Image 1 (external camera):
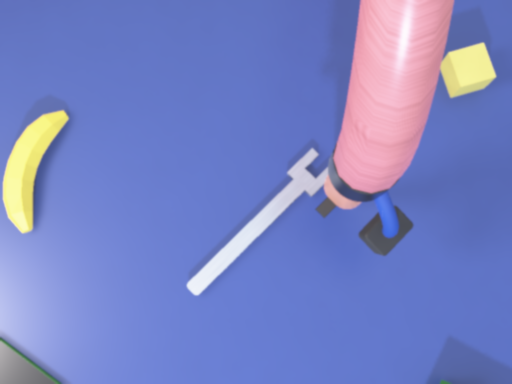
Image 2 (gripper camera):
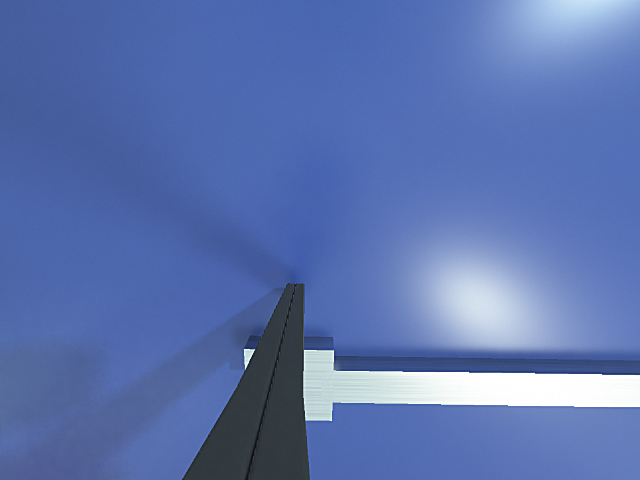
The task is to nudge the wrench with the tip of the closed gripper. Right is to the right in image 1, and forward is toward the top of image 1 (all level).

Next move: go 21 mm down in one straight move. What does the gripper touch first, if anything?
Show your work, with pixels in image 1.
Path of the gripper's tip: (337, 201) to (335, 204)
Height above the table: 5 mm to -16 mm
After 6 mm, a finger hits the table at (339, 205).
Answer: The table
